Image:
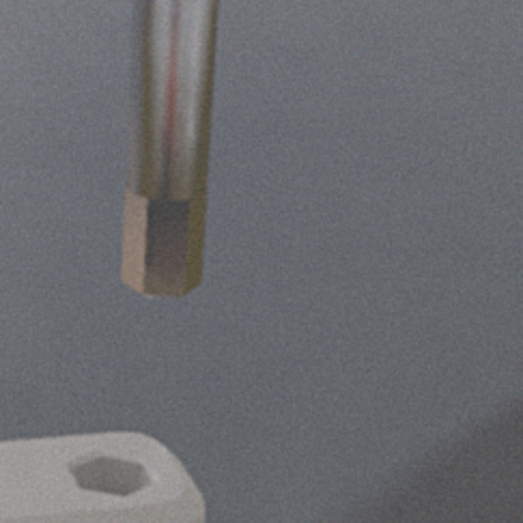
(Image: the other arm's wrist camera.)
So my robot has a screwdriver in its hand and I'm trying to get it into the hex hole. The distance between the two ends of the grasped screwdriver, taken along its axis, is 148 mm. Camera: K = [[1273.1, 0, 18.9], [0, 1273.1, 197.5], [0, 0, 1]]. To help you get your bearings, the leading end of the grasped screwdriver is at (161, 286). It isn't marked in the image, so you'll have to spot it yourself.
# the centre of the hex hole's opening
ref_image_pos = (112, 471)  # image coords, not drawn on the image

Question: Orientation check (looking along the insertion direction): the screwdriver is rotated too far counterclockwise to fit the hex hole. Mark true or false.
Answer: True
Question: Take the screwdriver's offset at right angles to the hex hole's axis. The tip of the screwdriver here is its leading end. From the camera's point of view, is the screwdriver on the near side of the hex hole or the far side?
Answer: The far side.
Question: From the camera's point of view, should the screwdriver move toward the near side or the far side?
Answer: Toward the near side.
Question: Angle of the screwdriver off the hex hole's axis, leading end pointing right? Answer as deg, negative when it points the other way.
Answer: 0
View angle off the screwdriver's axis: 67°
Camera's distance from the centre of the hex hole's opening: 12.9 cm
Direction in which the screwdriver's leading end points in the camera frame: [-0.01, 0.95, 0.32]
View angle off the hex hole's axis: 61°
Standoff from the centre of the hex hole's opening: 18.8 mm
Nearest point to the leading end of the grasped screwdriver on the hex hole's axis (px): (118, 294)
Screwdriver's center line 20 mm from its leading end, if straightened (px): (170, 81)
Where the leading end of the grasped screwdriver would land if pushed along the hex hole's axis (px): (153, 461)
